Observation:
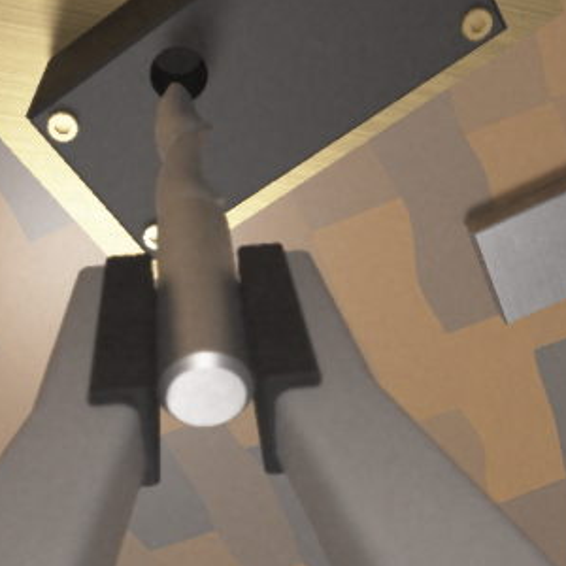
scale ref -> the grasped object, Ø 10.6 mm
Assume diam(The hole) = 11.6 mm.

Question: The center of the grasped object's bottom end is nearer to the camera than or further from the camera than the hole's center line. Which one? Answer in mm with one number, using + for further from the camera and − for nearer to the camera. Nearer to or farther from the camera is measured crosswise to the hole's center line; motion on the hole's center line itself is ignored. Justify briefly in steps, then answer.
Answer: Leading end at x=182, y=108, hole at x=179, y=75
Gap along the axis ≈ 9.9 mm
Pushed straight in, it lands at x=181, y=92
Its miss has a component of 16.8 px further from the camera
Scale that way ≈ 4.94 px/mm
Offset = 16.8 / 4.94 = 3.4 mm
Final answer: 3.4

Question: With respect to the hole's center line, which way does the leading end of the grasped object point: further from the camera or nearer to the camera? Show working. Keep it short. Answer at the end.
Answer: If it were straight, the grasped object would be seen about 19° from end-on
It's seen about 22° from end-on
Its tail end leans 22 - 19 = 3° further from the camera, so its leading end points nearer to the camera
Final answer: nearer

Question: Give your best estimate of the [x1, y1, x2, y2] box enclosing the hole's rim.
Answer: [149, 45, 208, 103]

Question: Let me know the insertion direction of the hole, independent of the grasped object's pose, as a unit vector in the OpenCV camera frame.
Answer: [-0.10, -0.52, 0.85]

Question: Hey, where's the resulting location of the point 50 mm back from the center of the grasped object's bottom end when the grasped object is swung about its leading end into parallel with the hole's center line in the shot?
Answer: x=191, y=225
